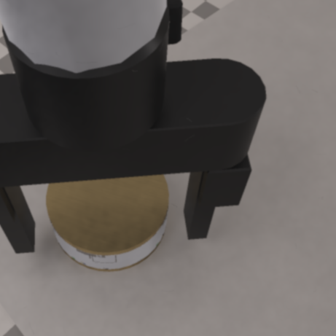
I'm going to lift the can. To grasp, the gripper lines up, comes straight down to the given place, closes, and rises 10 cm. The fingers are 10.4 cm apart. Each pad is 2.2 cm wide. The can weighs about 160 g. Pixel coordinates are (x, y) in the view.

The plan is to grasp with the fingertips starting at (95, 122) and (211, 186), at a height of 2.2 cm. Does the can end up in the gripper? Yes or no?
No
